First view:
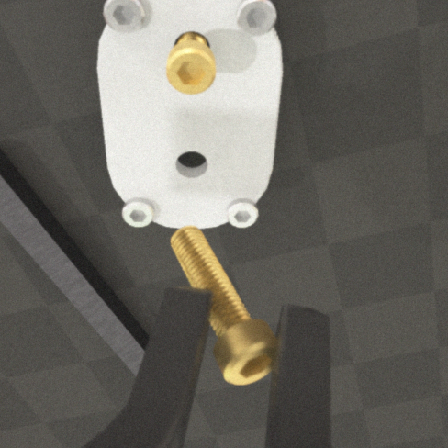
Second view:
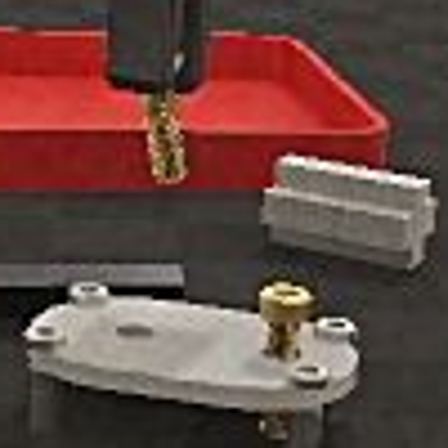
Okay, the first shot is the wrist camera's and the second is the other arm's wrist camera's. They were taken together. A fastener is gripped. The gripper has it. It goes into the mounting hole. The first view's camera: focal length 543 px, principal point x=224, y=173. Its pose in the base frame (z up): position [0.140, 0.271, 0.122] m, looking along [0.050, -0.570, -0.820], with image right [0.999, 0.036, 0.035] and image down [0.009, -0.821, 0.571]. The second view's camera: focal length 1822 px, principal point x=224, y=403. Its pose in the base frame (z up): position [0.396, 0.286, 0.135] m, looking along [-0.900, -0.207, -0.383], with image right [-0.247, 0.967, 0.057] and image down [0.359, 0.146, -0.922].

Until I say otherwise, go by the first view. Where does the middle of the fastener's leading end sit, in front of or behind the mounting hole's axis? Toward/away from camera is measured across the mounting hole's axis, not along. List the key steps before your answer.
The first view: tip at x=185, y=236, mounting hole at x=191, y=164
The second view: tip at x=169, y=174, mounting hole at x=135, y=331
Let g be the gap along the axis, d the offset away from the first view's camera, and s the offset to the right in the first view
s ≈ -0.7 mm
In the first view it looks 10.8 mm out along the axis: 0.56 g + 0.83 d = 10.8
In the second view it looks 23.9 mm out along the axis: 0.94 g + 0.11 d - 0.33 s = 23.9
Solving: g = 25.7 mm, d = -4.3 mm
Answer: in front
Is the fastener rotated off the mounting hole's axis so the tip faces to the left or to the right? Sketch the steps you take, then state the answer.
Tip at x=185, y=236
20 mm back along its center line: x=242, y=342
If it were straight, that would be at x=181, y=348
The difference has a component of 61.9 px to the right
At about 8.19 px/mm, that's 61.9 / 8.19 = 7.6 mm
Its back end leans asin(7.6 / 20) = 22° that way, so its tip points to the left
Answer: left
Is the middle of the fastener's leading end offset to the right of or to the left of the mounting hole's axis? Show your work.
Tip at x=185, y=236, mounting hole at x=191, y=164
Gap along the axis ≈ 25.7 mm
Pushed straight in, it lands at x=188, y=146
Its miss has a component of 3.6 px to the left
Scale that way ≈ 5.24 px/mm
Offset = 3.6 / 5.24 = 0.7 mm
Answer: left
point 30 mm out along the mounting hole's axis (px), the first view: x=188, y=277
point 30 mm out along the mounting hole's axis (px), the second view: x=142, y=144
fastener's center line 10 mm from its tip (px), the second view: x=162, y=119
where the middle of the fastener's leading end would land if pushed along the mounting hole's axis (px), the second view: x=162, y=334
